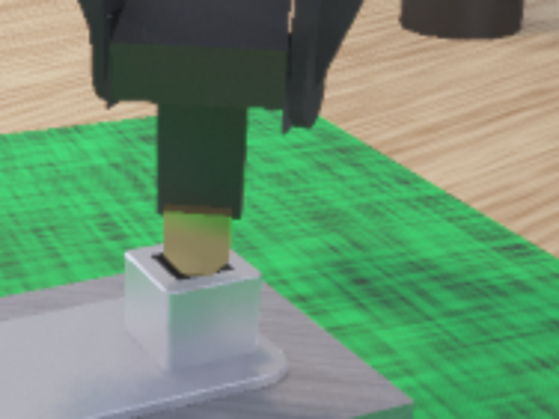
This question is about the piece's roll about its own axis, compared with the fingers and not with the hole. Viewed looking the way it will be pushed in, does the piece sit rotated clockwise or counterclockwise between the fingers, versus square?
counterclockwise
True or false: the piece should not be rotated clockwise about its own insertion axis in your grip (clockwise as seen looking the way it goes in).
False
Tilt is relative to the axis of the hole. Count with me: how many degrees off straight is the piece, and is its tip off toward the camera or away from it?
10 degrees, away from the camera.
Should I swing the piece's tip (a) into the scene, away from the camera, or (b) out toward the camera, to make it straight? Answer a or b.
b
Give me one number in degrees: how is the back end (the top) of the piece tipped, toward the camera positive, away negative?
+10°
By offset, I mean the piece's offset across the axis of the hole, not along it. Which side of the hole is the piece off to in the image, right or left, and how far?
Right, 1.6 mm
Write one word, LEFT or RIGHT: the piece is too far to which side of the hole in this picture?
RIGHT
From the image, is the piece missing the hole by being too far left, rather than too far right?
No
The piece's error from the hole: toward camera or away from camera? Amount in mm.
Toward camera, 9.1 mm.
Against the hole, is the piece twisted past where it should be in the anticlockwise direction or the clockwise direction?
clockwise
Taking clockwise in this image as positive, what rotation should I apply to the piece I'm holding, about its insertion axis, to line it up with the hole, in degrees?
-33°
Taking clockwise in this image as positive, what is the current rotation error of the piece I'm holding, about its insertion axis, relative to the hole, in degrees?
+33°
